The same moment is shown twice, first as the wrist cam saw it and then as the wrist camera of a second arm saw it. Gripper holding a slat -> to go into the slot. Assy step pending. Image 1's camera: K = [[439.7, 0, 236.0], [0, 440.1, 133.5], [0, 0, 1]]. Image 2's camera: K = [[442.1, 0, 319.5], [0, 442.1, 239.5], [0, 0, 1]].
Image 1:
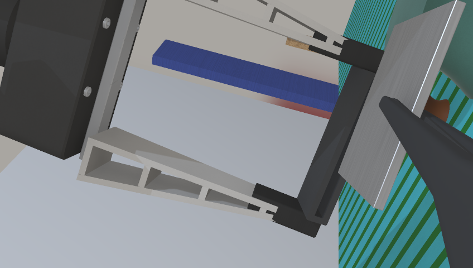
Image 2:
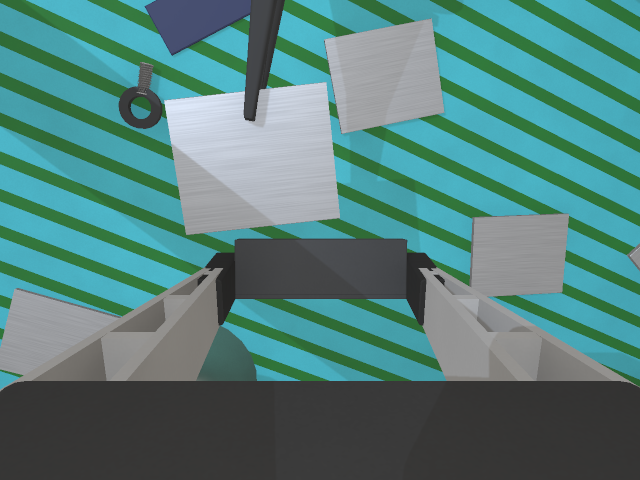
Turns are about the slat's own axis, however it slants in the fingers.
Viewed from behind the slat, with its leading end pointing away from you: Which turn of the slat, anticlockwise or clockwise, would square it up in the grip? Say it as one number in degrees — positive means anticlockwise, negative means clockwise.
0
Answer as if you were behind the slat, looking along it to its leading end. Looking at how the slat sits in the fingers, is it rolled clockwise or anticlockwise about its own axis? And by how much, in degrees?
0°
